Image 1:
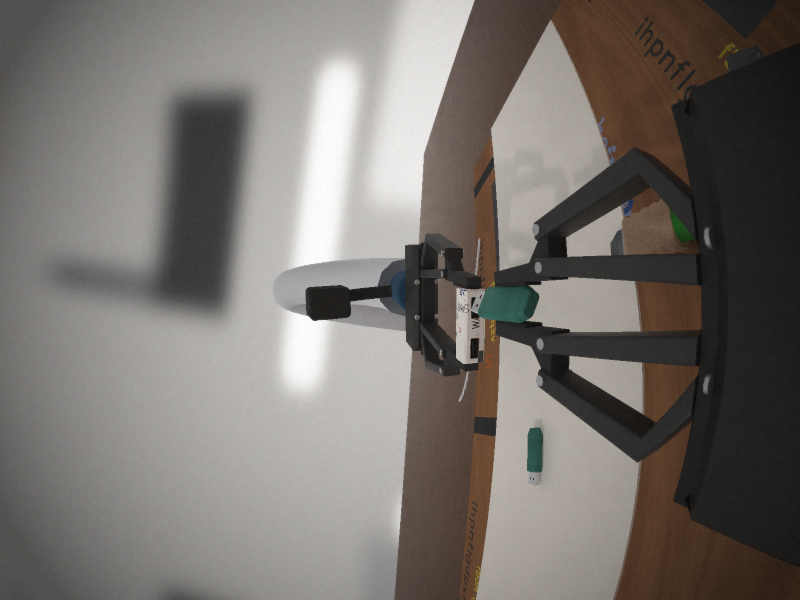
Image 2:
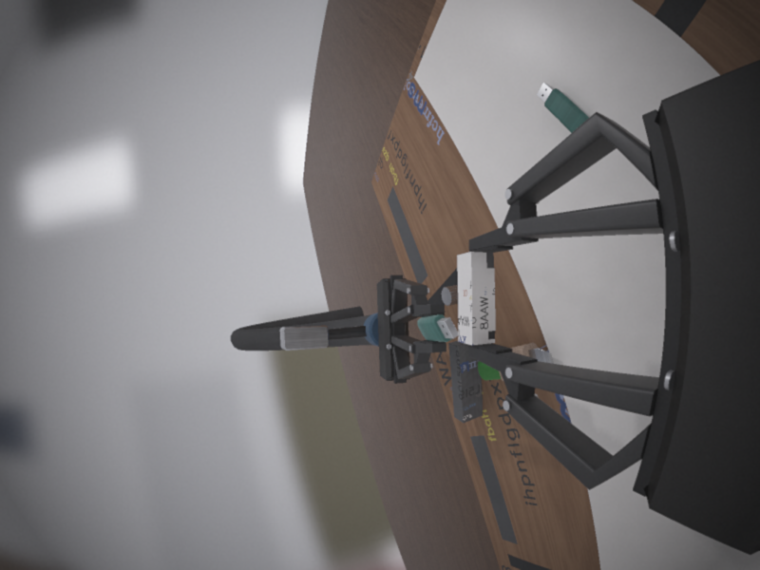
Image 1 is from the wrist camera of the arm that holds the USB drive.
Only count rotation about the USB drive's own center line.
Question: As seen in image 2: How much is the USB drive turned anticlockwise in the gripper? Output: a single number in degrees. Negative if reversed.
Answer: 27
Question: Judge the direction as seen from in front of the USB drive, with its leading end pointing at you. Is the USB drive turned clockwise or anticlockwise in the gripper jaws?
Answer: Anticlockwise
